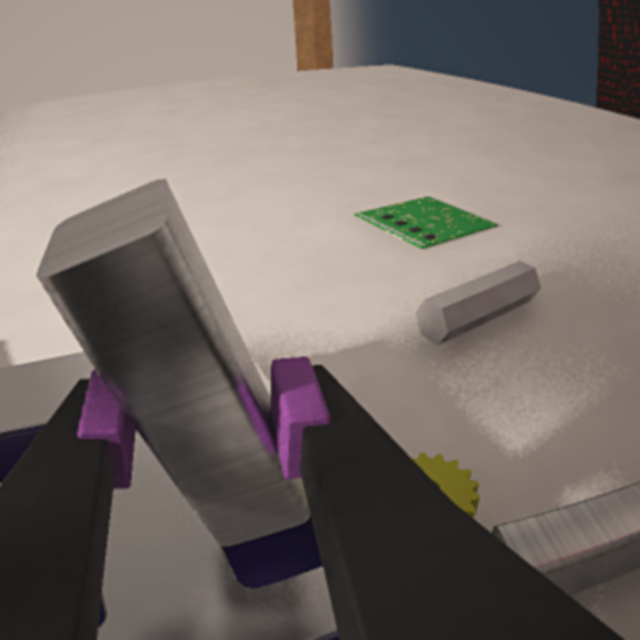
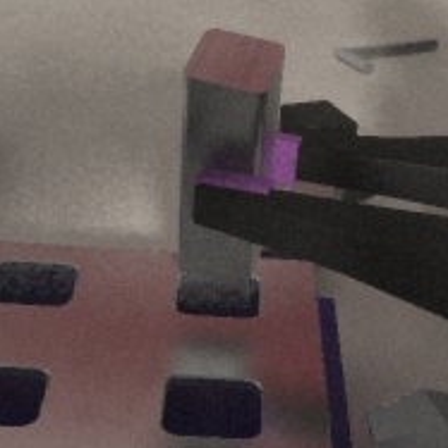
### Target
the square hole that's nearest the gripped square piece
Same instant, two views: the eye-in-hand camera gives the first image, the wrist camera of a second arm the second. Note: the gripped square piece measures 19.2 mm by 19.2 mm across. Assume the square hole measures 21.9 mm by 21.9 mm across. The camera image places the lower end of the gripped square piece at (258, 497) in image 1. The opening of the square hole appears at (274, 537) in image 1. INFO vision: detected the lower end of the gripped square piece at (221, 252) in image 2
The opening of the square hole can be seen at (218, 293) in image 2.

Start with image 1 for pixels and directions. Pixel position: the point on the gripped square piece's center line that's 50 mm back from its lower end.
(146, 301)

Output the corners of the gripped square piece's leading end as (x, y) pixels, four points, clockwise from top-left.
(210, 476), (296, 447), (314, 519), (216, 549)

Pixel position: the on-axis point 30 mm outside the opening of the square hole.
(272, 433)

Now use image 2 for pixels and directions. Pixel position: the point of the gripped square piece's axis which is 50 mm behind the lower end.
(232, 106)

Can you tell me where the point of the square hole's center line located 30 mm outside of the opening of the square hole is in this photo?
(226, 192)

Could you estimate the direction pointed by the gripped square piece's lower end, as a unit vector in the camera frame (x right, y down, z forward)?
[-0.09, 0.75, 0.65]

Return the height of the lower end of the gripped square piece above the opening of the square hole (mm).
14.1 mm

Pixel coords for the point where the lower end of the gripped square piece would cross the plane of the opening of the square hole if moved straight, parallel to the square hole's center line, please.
(217, 299)

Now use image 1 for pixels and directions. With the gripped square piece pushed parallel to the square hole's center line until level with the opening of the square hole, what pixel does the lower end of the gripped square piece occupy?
(260, 541)

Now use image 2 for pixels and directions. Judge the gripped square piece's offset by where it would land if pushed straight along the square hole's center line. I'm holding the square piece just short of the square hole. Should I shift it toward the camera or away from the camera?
I should shift it away from the camera.

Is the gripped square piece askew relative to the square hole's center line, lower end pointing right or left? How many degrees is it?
0°

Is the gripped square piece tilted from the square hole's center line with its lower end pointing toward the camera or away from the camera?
away

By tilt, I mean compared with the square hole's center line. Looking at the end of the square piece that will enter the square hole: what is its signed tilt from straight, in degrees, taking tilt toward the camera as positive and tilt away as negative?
-19°

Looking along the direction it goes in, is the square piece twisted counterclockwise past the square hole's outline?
No.

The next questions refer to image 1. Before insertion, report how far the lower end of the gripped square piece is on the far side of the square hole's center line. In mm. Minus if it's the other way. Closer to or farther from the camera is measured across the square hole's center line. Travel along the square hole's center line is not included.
-0.9

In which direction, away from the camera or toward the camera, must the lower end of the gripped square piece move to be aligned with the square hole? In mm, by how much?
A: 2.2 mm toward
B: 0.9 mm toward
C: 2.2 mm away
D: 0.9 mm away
D
